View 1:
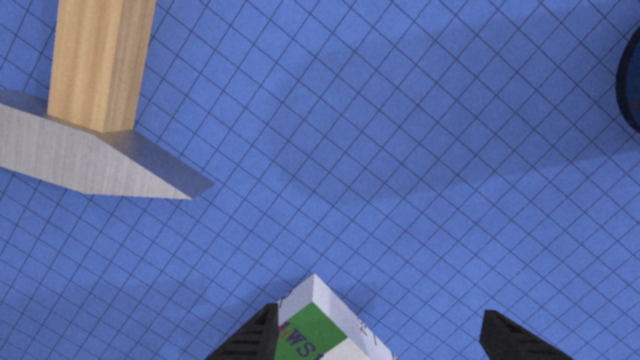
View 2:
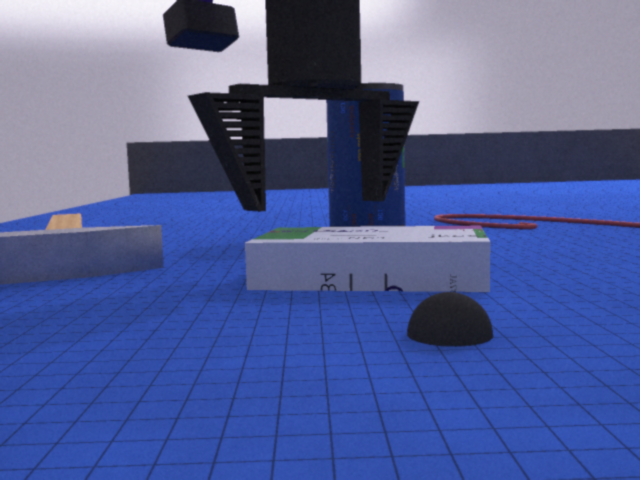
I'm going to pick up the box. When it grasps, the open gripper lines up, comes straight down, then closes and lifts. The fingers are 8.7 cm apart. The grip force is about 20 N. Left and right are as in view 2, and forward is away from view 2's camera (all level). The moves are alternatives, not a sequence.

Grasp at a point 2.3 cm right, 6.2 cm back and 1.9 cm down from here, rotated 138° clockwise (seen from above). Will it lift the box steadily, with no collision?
Yes

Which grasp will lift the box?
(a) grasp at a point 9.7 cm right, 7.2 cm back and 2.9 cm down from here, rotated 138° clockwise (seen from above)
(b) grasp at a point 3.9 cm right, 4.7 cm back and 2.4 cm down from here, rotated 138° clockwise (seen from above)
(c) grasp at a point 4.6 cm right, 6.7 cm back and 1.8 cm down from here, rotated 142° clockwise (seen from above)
(c)

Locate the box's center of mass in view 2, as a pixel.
[371, 255]

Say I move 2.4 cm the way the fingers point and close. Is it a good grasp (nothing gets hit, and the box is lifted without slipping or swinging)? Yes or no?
No

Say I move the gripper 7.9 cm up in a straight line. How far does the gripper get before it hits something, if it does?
All the way

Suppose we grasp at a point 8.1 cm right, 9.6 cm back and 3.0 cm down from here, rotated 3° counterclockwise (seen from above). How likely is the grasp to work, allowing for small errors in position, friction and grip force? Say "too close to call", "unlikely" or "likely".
unlikely

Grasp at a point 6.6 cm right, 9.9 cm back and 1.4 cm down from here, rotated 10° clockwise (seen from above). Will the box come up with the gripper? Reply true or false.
false

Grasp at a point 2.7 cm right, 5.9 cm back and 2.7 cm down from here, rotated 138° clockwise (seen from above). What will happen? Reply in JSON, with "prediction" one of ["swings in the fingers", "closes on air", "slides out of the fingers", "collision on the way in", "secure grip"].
{"prediction": "secure grip"}

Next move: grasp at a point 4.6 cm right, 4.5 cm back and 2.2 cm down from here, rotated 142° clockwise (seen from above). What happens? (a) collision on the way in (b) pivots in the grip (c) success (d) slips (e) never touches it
a

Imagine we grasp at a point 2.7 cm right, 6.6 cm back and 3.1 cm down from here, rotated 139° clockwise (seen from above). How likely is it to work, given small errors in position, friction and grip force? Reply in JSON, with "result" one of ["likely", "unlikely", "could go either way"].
{"result": "likely"}

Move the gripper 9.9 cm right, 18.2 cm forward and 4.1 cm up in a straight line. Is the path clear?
No

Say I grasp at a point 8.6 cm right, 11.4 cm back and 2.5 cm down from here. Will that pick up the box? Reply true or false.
false

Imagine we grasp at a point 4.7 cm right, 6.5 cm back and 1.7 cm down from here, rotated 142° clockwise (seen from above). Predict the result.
It's held firmly, and lifts cleanly.

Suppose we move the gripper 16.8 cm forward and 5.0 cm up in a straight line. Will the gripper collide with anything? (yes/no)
yes

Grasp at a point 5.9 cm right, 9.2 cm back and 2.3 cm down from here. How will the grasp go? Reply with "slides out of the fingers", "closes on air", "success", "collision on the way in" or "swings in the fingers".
slides out of the fingers
